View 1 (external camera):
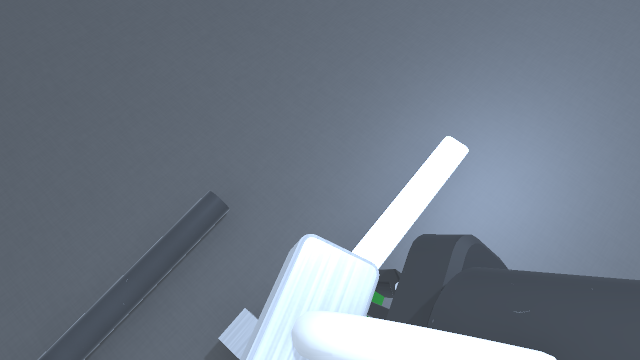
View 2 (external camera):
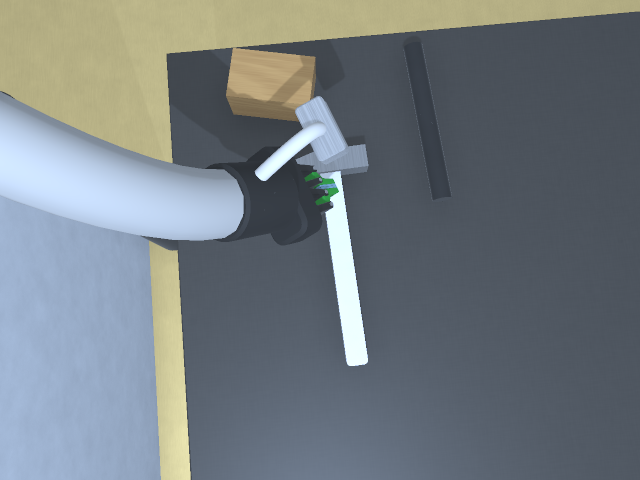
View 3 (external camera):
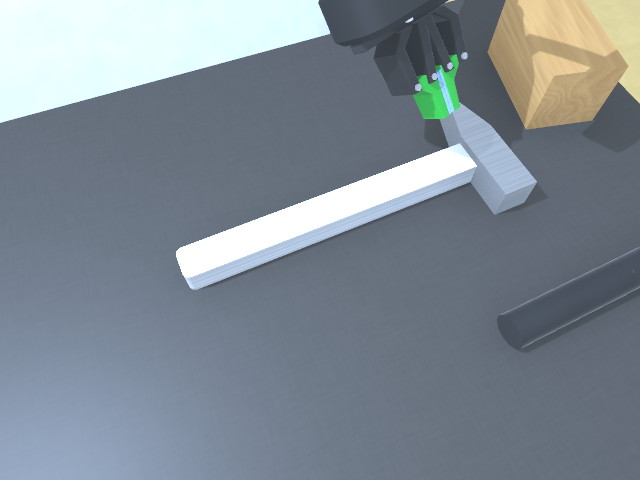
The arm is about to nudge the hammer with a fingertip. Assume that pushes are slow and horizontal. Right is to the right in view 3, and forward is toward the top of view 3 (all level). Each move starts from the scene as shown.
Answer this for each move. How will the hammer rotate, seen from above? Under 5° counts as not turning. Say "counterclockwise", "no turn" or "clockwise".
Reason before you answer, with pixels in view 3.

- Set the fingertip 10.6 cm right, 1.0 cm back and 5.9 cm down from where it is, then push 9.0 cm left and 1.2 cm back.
Center of mass: (465, 164)
Path: (559, 174) to (449, 187)
Looking along the push, its line passes 2.4 cm left of the center of mass.
Pushing on the left turns it clockwise.
Answer: clockwise

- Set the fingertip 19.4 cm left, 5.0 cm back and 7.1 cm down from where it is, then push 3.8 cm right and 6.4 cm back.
Center of mass: (465, 164)
Path: (183, 224) to (223, 300)
Looking along the push, its line passes 22.4 cm right of the center of mass.
Pushing on the right turns it counterclockwise.
Answer: counterclockwise

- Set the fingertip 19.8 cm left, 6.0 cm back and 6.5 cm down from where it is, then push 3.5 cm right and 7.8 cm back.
Center of mass: (465, 164)
Path: (173, 232) to (208, 329)
Looking along the push, its line passes 23.8 cm right of the center of mass.
Pushing on the right turns it counterclockwise.
Answer: counterclockwise

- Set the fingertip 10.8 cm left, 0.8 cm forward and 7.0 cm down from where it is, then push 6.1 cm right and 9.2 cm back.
Center of mass: (465, 164)
Path: (295, 165) to (373, 262)
Looking along the push, its line passes 11.6 cm right of the center of mass.
Pushing on the right turns it counterclockwise.
Answer: counterclockwise

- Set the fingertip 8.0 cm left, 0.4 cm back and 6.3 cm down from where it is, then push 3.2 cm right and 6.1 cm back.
Center of mass: (465, 164)
Path: (328, 171) to (371, 236)
Looking along the push, its line passes 10.4 cm right of the center of mass.
Pushing on the right turns it counterclockwise.
Answer: counterclockwise
